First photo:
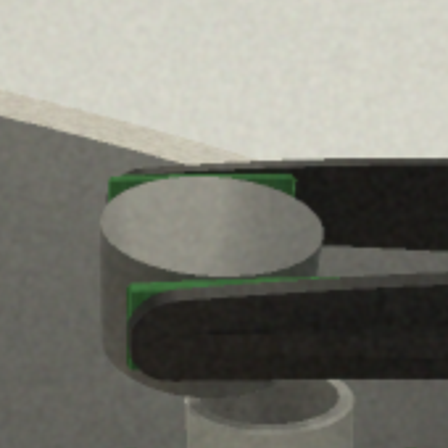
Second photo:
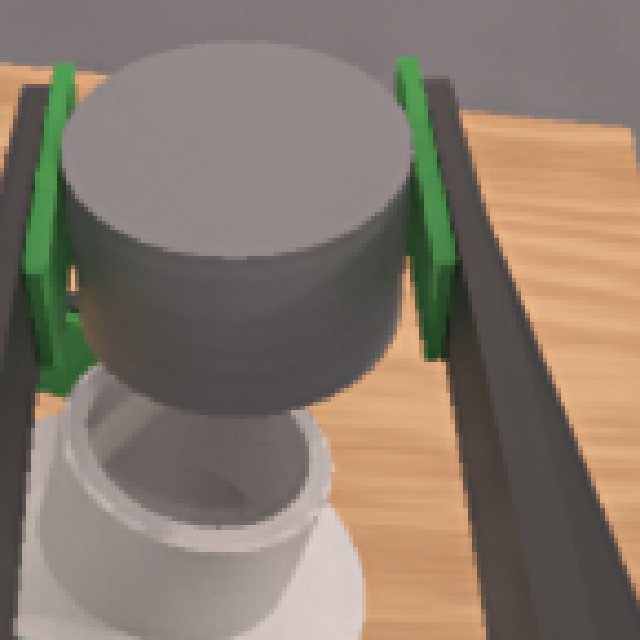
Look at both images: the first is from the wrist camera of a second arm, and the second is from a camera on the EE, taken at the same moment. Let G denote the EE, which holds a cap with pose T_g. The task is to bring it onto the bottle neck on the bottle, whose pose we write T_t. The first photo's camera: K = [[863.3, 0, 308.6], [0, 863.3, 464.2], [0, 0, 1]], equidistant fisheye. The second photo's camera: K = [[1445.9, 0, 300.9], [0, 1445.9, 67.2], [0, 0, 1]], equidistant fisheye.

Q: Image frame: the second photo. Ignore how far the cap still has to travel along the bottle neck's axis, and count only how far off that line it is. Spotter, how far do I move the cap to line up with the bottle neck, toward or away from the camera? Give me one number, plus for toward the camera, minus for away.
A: +10.1 mm
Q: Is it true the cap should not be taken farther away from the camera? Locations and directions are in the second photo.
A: Yes
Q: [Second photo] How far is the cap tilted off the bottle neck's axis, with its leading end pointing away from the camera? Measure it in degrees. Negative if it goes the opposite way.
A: 6
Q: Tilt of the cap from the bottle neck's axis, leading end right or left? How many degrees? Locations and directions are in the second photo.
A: right, 14 deg
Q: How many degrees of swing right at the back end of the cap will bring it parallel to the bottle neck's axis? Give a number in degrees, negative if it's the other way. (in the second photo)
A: 14
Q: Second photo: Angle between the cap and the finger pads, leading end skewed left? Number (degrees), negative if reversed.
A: 0
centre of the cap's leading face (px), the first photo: (203, 336)
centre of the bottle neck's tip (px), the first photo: (269, 394)
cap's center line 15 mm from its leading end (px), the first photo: (210, 250)
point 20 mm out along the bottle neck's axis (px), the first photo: (268, 273)
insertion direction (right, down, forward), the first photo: [-0.01, 0.88, 0.47]
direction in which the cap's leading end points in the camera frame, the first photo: [-0.13, 0.74, 0.66]
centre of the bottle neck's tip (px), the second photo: (199, 440)
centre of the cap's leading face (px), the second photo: (240, 299)
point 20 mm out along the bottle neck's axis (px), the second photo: (250, 288)
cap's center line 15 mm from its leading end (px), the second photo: (237, 181)
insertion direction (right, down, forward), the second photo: [-0.27, 0.83, 0.50]
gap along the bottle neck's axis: 10.2 mm
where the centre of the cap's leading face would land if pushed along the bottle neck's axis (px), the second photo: (216, 372)
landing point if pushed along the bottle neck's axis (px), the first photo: (206, 396)
